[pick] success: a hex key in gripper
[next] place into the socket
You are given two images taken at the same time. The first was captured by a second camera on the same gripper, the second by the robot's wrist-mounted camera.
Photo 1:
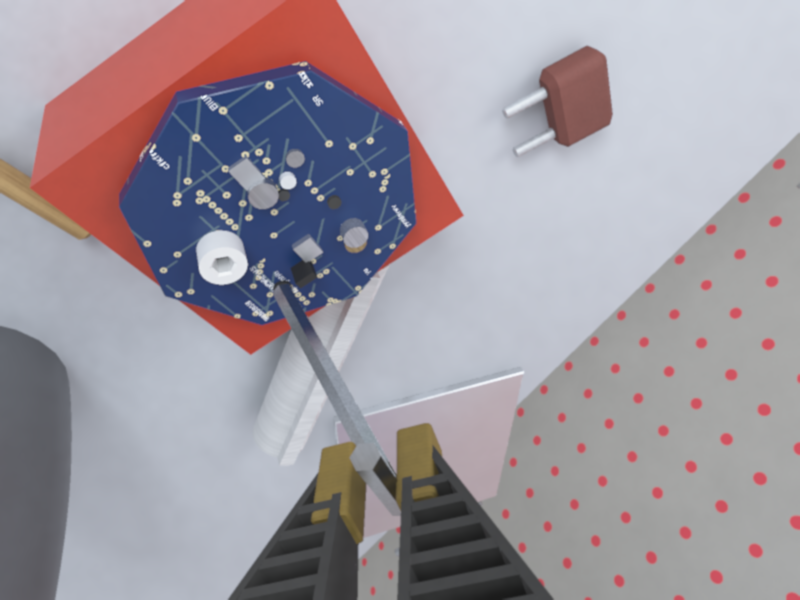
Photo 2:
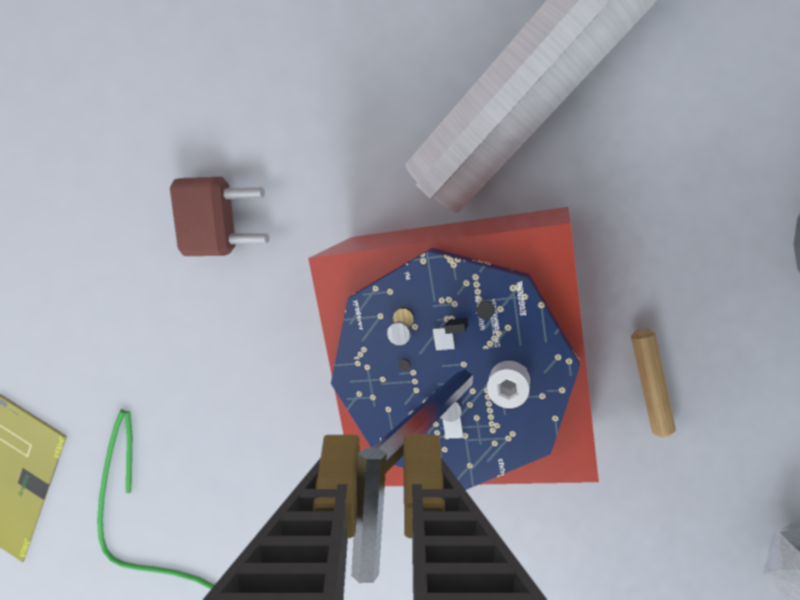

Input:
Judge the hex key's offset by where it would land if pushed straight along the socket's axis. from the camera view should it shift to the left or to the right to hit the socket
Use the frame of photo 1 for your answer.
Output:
to the left
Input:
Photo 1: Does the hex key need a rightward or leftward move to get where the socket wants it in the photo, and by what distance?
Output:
Leftward, 13 mm
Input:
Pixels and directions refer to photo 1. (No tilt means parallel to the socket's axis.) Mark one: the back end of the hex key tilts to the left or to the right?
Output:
right
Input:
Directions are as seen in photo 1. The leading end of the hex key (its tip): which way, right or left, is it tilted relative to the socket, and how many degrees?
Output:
Left, 9°
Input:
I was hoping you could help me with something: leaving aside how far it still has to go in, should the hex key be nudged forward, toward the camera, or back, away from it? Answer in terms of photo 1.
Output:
forward
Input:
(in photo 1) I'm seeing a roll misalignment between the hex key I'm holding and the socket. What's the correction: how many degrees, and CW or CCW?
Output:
12° CCW
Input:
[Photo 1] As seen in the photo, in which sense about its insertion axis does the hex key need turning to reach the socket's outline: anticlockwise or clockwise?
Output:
anticlockwise
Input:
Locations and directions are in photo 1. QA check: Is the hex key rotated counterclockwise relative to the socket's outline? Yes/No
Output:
No
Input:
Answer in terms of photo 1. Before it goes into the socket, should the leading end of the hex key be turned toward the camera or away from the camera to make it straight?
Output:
away
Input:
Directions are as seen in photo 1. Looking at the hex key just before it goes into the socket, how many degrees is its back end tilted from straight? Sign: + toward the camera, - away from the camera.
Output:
-3°
